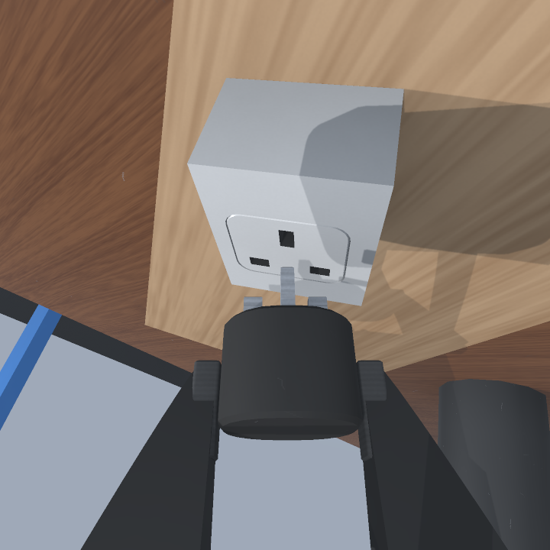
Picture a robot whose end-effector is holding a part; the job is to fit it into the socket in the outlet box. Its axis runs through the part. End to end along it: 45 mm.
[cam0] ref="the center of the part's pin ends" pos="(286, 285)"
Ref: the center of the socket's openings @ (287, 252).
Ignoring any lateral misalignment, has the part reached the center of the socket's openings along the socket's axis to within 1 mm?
no
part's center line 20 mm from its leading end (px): (287, 343)

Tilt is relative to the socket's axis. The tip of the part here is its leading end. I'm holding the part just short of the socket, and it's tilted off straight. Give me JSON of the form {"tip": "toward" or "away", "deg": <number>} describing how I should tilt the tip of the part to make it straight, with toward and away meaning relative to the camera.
{"tip": "toward", "deg": 3}

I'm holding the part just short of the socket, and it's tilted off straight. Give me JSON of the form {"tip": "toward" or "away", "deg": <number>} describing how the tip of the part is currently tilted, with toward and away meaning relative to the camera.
{"tip": "away", "deg": 3}
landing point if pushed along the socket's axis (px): (293, 255)

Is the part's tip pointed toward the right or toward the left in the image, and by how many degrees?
Toward the left, 13°

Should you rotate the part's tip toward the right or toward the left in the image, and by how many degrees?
Toward the right, 13°
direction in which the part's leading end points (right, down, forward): [0.00, -0.86, 0.51]

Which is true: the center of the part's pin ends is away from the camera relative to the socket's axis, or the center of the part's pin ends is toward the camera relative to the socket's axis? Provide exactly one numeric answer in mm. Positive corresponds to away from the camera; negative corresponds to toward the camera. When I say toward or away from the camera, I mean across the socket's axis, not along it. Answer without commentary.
1.1

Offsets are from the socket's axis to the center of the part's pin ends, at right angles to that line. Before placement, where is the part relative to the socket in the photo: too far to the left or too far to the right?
It's too far to the right.

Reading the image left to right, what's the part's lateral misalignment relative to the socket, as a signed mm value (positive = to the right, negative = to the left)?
+2.0 mm
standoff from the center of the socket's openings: 11.8 mm

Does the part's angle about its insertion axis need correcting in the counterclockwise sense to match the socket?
Yes.
